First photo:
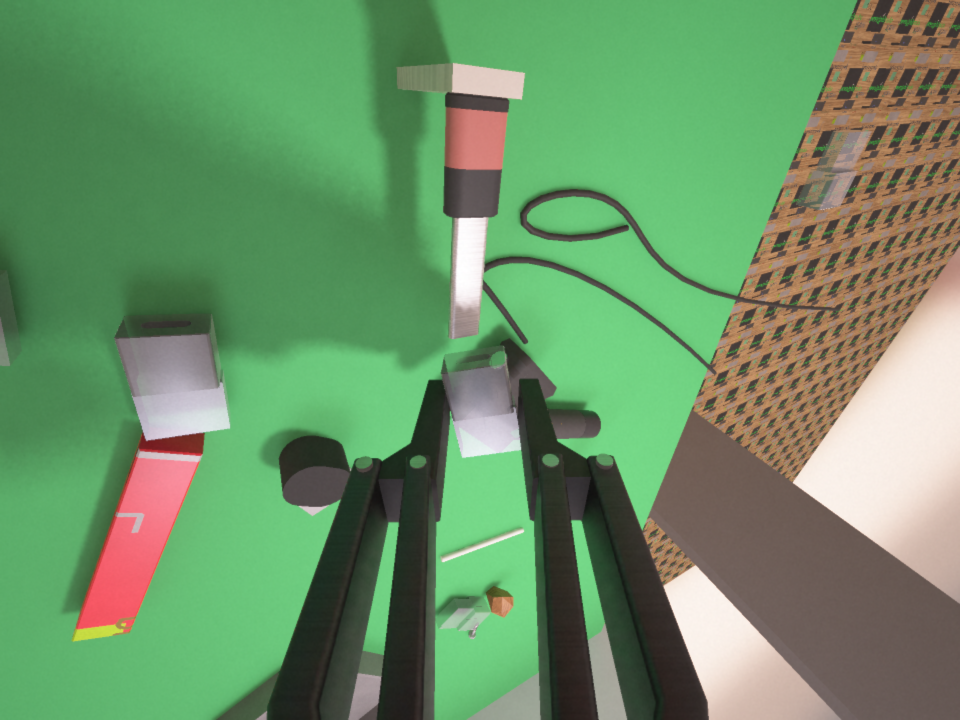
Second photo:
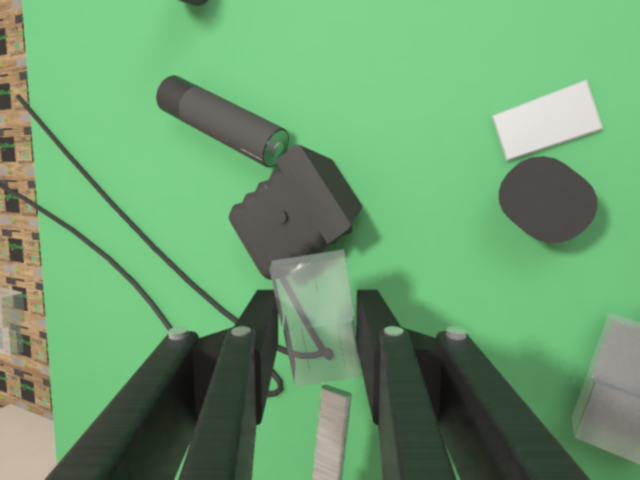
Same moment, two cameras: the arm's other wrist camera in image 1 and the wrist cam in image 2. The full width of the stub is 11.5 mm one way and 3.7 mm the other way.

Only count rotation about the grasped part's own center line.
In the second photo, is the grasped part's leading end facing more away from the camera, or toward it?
Away
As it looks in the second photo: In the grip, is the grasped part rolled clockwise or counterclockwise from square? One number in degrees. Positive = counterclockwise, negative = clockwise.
0.4
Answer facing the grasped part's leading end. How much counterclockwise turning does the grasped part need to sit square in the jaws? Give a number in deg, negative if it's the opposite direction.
0.4
